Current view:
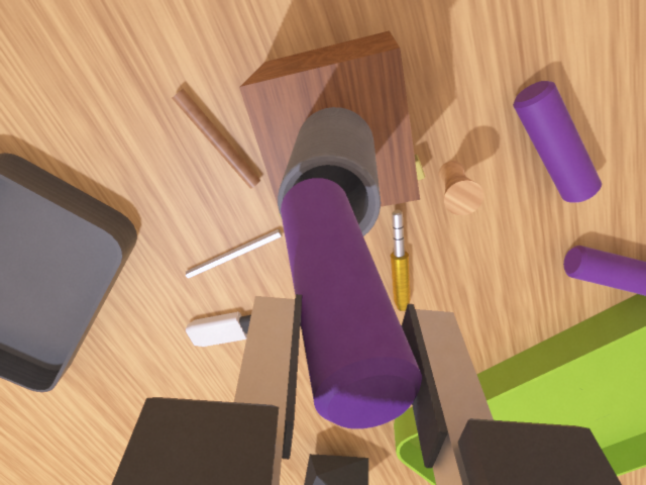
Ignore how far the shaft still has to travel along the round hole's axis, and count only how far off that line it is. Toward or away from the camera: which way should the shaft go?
Away from the camera
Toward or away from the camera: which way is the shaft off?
Toward the camera
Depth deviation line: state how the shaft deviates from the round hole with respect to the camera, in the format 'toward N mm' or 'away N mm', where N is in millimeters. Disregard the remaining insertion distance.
toward 3 mm
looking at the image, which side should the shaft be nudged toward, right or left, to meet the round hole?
right
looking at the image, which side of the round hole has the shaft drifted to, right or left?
left
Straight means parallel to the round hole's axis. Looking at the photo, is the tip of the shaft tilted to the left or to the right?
To the left.
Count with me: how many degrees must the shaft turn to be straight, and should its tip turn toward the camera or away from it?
3 degrees, away from the camera.
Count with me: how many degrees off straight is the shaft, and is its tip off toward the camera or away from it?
3 degrees, toward the camera.
